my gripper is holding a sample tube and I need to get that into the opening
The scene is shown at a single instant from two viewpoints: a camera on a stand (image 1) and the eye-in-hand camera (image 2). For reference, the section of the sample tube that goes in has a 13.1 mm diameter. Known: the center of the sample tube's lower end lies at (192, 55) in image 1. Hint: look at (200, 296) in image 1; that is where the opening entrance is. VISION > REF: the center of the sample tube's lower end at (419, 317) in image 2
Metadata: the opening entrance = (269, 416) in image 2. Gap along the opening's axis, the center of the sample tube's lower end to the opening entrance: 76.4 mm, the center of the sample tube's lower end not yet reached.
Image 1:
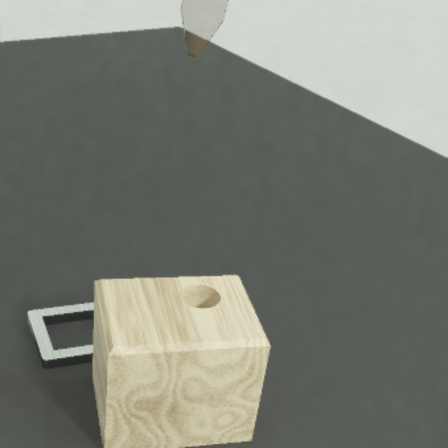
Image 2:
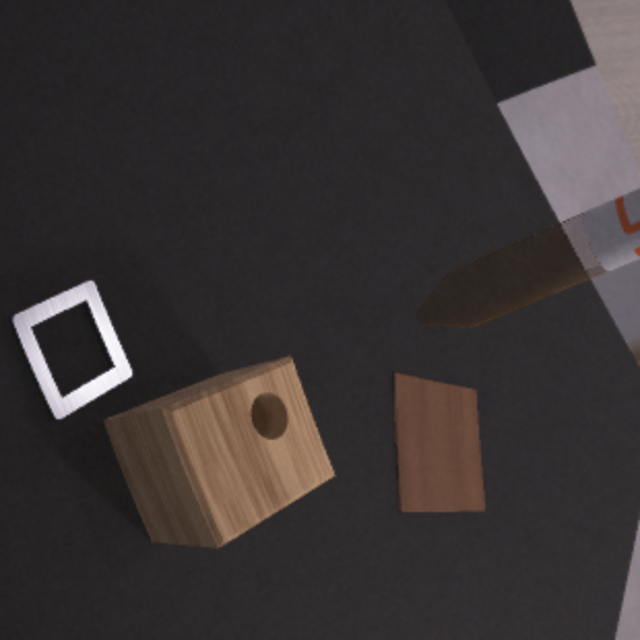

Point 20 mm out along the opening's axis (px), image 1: (206, 246)
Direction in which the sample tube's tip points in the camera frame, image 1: [-0.26, 0.86, 0.43]
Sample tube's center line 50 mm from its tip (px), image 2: (617, 232)
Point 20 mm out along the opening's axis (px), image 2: (309, 409)
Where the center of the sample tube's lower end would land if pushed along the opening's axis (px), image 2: (234, 366)
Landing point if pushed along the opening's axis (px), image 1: (172, 269)
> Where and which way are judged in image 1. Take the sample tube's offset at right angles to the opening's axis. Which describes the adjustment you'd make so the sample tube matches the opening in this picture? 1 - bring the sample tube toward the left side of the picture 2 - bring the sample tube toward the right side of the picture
2
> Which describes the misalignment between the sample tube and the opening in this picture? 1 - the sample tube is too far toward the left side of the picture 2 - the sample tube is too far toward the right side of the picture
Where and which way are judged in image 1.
1
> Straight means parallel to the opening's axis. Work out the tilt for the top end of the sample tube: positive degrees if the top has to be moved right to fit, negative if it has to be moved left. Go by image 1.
-8°
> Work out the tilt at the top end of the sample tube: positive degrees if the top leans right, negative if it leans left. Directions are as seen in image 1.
+8°
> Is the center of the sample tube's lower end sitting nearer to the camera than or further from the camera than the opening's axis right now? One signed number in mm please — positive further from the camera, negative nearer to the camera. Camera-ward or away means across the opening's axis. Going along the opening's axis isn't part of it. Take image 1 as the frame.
15.3
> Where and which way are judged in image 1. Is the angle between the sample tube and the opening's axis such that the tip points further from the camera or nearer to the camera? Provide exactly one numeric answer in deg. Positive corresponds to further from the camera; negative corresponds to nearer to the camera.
-9
